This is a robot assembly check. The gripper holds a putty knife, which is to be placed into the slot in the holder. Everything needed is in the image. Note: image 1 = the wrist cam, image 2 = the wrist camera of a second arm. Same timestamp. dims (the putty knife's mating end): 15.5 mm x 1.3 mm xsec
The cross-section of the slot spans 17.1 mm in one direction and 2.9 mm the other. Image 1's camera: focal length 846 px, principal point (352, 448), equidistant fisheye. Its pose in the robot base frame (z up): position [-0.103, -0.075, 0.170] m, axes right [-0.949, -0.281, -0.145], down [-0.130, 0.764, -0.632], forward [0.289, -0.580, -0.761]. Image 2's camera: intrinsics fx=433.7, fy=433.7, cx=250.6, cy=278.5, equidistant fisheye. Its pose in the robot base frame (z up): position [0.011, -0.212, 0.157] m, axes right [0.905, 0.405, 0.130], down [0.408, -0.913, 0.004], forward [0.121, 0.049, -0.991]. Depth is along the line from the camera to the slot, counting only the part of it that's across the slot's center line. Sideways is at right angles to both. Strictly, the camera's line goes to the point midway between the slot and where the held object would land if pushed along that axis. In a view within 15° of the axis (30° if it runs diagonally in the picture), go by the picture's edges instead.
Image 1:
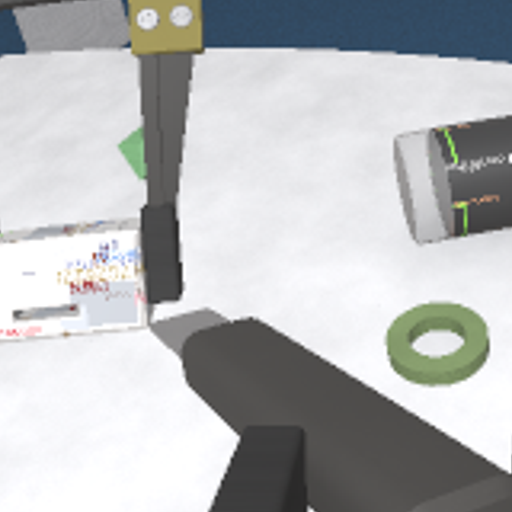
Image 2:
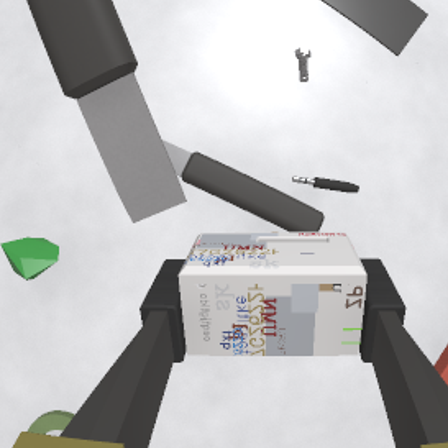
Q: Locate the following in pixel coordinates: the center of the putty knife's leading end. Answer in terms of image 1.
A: (177, 316)
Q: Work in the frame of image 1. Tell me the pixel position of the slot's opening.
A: (45, 313)
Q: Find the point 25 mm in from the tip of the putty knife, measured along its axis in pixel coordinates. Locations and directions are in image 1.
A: (209, 341)
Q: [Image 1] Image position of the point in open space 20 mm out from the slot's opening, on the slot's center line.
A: (28, 337)
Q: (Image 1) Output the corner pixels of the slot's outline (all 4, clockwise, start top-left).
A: (12, 311), (78, 305), (79, 316), (14, 322)
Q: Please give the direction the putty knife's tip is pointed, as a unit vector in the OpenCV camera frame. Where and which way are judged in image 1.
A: [-0.45, -0.35, 0.82]
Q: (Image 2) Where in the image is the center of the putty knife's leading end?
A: (159, 212)
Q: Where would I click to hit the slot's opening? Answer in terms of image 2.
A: (292, 239)
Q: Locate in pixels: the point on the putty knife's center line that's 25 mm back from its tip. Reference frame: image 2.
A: (119, 121)
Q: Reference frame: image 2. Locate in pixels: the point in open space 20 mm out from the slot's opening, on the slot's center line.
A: (293, 158)
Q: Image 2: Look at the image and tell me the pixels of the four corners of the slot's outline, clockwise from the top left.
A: (258, 237), (326, 237), (327, 241), (258, 241)
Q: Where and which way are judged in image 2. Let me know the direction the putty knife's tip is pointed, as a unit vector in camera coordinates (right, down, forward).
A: [0.35, 0.85, 0.39]
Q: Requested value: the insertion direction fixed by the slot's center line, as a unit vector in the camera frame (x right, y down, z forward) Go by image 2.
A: [0.02, 0.91, 0.41]
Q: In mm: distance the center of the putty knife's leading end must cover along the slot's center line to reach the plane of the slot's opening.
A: 7 mm
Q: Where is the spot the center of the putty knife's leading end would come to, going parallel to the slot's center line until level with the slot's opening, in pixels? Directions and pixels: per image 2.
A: (162, 238)
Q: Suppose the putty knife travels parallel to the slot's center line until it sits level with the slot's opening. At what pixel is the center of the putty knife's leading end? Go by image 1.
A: (179, 309)
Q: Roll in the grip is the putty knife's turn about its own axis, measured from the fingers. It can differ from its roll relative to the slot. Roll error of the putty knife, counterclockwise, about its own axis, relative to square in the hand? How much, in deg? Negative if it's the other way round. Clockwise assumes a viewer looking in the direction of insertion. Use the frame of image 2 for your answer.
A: 6
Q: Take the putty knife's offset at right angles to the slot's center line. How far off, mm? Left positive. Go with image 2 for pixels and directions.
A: 33 mm
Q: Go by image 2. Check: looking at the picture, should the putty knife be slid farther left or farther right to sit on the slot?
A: Farther right
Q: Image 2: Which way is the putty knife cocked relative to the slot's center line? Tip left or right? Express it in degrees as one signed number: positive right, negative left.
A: 19
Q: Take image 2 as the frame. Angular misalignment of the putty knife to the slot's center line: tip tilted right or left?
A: right
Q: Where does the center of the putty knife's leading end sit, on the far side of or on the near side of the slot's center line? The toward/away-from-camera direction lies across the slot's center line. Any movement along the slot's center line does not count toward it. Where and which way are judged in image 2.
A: far side
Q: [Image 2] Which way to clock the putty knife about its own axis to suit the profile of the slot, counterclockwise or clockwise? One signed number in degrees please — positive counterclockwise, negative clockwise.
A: -5
